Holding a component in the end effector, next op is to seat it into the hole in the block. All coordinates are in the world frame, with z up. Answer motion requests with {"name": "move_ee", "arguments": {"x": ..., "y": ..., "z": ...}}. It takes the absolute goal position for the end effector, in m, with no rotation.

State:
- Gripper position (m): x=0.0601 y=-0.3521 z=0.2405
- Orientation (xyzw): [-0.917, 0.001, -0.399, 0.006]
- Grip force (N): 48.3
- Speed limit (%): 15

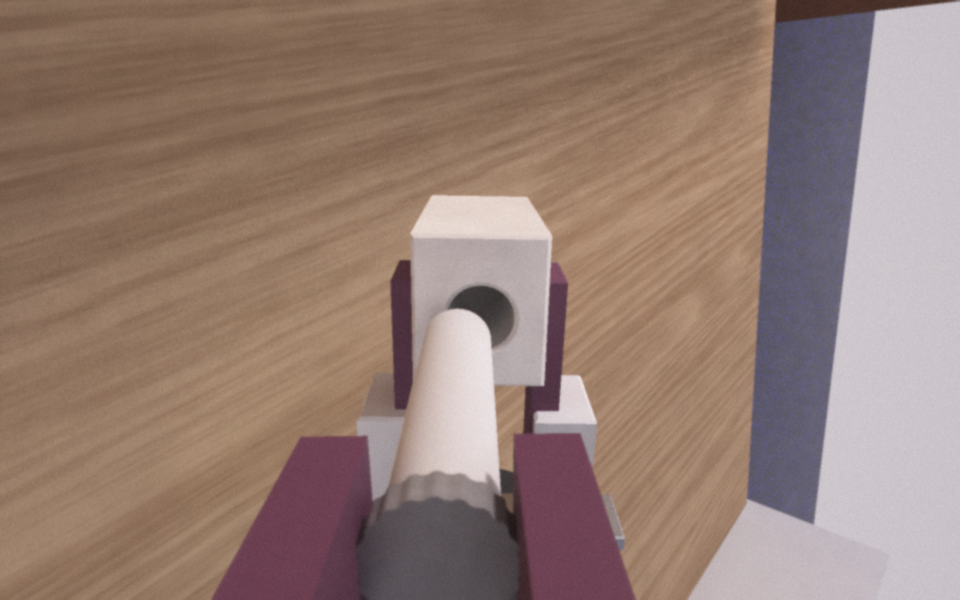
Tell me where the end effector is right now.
x=0.0601 y=-0.3521 z=0.2405

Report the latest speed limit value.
15%
